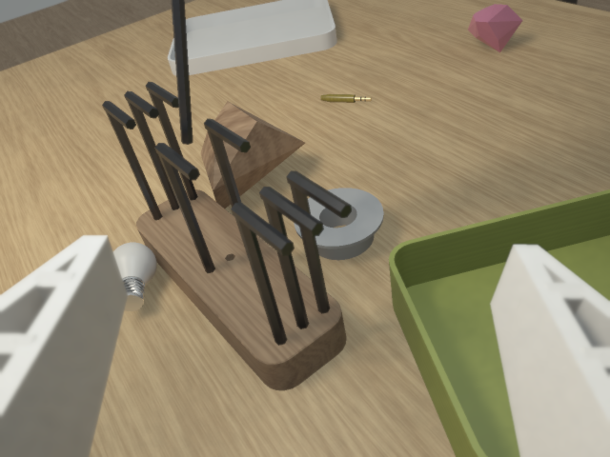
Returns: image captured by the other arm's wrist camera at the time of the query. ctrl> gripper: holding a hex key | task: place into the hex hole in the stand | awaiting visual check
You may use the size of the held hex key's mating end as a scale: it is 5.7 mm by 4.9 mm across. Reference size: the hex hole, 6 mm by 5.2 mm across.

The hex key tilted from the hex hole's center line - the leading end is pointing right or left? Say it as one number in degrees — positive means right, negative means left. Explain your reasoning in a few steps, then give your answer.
Leading end at (187, 142)
50 mm back along its center line: (179, 29)
If it were straight, that would be at (149, 36)
The difference has a component of 31.2 px right
At about 2.48 px/mm, that's 31.2 / 2.48 = 12.6 mm
Its back end leans asin(12.6 / 50) = 15° that way, so its leading end points left
Answer: -15

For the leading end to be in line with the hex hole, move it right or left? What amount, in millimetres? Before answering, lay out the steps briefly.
Leading end at (187, 142), hex hole at (230, 257)
Gap along the axis ≈ 71.8 mm
Pushed straight in, it lands at (226, 254)
Its miss has a component of 2.1 px left
Scale that way ≈ 1.86 px/mm
Offset = 2.1 / 1.86 = 1.1 mm
Answer: Right, 1.1 mm

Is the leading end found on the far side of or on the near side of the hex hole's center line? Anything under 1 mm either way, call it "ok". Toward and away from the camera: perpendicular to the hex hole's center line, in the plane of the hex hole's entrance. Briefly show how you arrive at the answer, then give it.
Leading end at (187, 142), hex hole at (230, 257)
Gap along the axis ≈ 71.8 mm
Pushed straight in, it lands at (226, 254)
Its miss has a component of 3.8 px to the far side
Scale that way ≈ 1.2 px/mm
Offset = 3.8 / 1.2 = 3.2 mm
Answer: Far side

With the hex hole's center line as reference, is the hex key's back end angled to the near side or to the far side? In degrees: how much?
Far side, 5°

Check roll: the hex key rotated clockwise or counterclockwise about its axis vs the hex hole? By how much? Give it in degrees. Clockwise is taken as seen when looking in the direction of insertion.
Unclear from this view: somewhere between 22° clockwise and 12° counterclockwise. A closer look or another angle would help.
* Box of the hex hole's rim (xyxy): [225, 253, 235, 261]
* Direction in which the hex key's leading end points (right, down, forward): [-0.05, 0.86, 0.52]
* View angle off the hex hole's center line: 49°
